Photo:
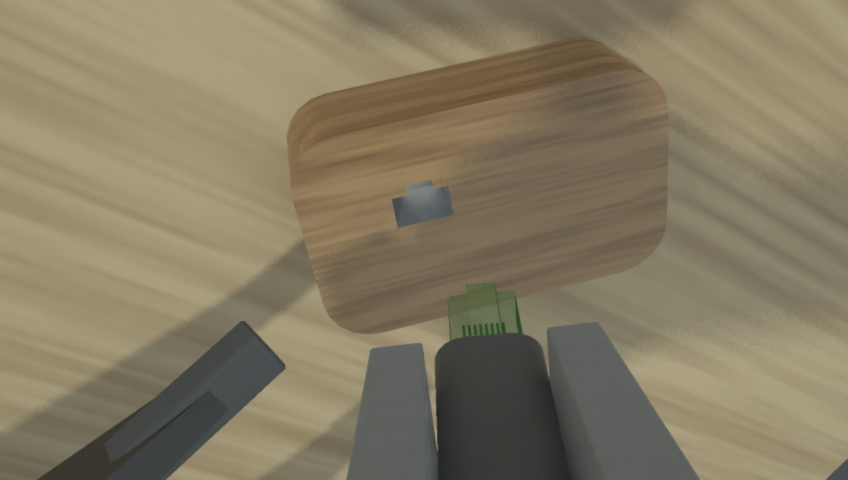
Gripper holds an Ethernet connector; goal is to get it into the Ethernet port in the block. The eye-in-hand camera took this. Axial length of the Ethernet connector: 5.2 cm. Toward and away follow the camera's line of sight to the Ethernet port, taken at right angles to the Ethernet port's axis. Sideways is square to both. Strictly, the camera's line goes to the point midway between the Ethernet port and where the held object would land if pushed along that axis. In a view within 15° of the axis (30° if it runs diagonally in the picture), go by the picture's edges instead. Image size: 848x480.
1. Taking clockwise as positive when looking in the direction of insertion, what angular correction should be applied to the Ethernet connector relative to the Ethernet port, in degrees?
-4°
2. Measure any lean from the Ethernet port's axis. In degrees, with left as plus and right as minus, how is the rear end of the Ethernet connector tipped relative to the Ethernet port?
+11°
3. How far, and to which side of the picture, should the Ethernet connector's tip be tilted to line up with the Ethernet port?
11° to the left
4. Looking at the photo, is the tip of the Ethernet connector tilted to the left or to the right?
To the right.
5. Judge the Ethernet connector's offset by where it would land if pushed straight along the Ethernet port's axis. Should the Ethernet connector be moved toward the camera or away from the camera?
toward the camera
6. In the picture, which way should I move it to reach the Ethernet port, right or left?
left
